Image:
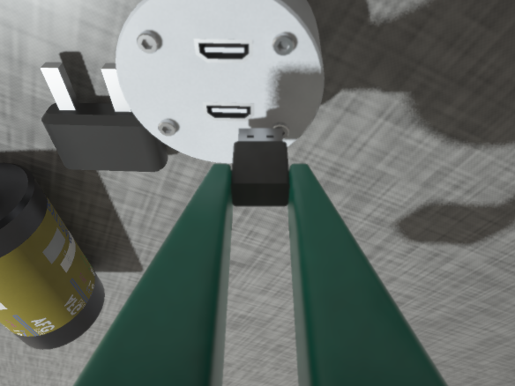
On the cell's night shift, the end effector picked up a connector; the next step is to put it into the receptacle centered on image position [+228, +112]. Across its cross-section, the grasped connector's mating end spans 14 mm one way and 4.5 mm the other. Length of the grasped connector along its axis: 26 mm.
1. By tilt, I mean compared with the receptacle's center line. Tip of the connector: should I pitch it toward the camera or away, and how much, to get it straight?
Away, 2°

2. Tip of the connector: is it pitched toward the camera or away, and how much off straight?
Toward, 2°

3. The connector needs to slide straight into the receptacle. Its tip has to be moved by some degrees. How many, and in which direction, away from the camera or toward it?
2 degrees, away from the camera.

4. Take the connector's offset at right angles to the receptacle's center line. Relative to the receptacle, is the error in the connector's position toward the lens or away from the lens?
Away from the lens

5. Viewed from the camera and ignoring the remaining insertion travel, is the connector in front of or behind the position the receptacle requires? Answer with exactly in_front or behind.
behind

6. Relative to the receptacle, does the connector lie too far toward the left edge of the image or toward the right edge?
It lies too far toward the right edge.

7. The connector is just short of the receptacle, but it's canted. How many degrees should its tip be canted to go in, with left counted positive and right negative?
-3°
